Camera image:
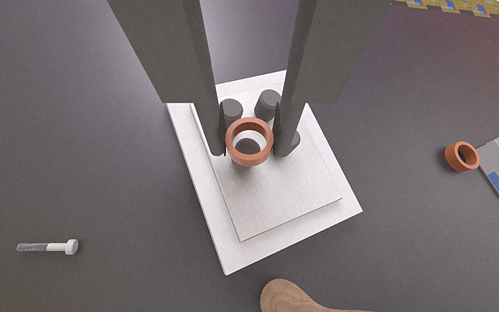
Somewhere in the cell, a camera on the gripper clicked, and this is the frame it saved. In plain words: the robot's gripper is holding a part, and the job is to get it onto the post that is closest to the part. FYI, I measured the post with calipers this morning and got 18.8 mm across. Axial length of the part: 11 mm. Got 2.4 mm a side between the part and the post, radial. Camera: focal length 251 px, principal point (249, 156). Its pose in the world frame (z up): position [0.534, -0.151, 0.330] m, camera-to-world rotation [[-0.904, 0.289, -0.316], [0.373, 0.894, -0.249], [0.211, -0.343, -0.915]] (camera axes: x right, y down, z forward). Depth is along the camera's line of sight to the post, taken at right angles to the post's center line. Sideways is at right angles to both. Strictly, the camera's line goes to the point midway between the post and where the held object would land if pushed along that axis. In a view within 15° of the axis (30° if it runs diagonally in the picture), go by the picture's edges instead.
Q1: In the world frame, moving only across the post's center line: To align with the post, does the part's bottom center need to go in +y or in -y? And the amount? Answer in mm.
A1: 0.0 mm

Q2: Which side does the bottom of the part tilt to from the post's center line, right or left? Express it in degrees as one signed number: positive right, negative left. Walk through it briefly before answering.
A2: Bottom at (249, 145)
10 mm back along its center line: (249, 138)
If it were straight, that would be at (252, 139)
The difference has a component of 3.2 px left
At about 1.54 px/mm, that's 3.2 / 1.54 = 2.1 mm
Its upper end leans asin(2.1 / 10) = 12° that way, so its bottom points right
So: 12

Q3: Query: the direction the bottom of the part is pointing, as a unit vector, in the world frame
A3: [-0.18, 0.12, -0.98]

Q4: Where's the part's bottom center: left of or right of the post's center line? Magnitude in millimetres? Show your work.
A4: Bottom at (249, 145), post at (248, 148)
Gap along the axis ≈ 6.9 mm
Pushed straight on, it lands at (247, 149)
Its miss has a component of 0.8 px left
Scale that way ≈ 1.41 px/mm
Offset = 0.8 / 1.41 = 0.6 mm
So: Left, 0.6 mm

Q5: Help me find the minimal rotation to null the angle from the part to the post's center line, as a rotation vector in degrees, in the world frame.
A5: [-7, -10, 0]

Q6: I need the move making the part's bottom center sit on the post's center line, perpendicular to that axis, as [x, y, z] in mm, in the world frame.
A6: [-0.9, 0.0, 0.0]

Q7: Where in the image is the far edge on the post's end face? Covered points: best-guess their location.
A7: (253, 140)

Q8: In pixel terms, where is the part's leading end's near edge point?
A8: (239, 164)

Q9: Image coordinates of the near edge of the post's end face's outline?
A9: (243, 157)

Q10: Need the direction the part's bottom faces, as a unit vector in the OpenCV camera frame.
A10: [0.00, 0.39, 0.92]

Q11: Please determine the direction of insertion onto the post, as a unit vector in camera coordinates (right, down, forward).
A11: [-0.21, 0.34, 0.92]

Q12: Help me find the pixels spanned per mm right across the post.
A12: 1.4
